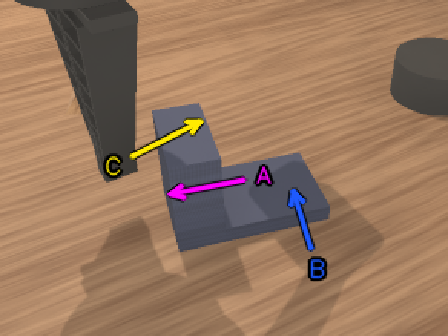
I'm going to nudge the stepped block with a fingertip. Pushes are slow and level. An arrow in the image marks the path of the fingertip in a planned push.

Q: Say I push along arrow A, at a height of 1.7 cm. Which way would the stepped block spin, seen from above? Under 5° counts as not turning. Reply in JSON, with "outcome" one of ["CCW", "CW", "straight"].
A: {"outcome": "CCW"}
